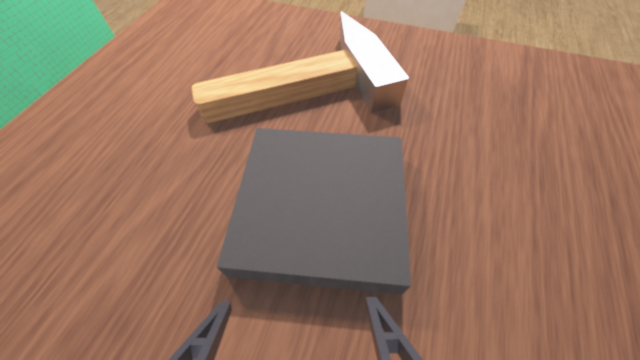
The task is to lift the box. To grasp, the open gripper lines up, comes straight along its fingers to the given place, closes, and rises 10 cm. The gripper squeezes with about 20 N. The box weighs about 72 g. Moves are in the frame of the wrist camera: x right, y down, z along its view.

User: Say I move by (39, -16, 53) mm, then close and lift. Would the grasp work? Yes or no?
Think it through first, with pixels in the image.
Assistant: Open fingertips: (321, 240) and (416, 238)
Their height above the table: 29 mm
Way in: clear.
Between the pads: nothing. They close 6 mm to the side of it.
Answer: No

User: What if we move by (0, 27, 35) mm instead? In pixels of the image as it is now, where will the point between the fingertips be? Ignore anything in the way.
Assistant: (303, 327)

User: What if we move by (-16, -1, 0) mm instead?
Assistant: (261, 300)

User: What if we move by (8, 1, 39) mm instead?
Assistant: (317, 276)
